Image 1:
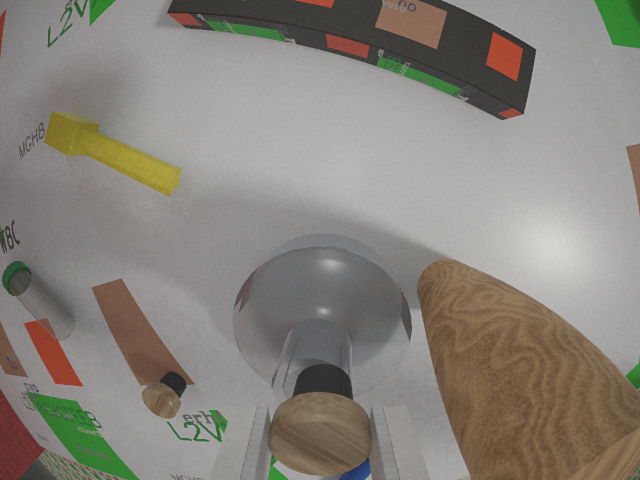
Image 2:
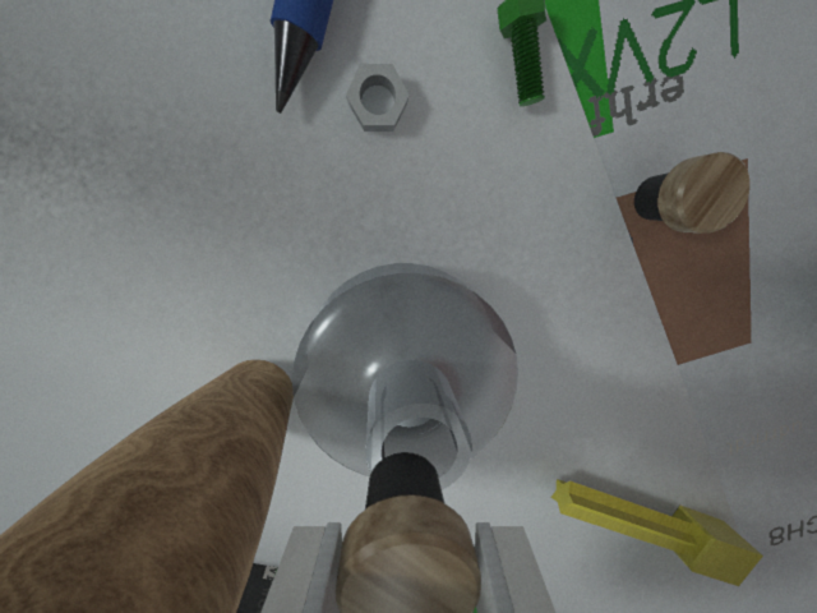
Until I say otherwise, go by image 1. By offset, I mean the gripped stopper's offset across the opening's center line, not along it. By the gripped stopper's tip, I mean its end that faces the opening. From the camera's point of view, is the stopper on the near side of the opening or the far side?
The near side.

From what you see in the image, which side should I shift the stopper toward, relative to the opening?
The left

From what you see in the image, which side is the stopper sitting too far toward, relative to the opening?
The right

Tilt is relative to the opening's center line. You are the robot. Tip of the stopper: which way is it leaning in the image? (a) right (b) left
b

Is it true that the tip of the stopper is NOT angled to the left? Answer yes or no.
no
